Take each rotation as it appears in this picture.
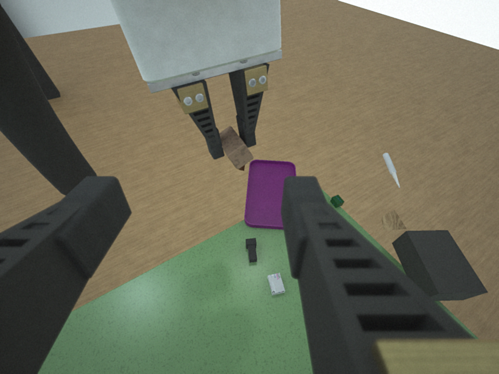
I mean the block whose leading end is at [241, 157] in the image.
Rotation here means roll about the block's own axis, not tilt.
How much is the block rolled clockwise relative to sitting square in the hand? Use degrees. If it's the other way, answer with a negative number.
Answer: -20
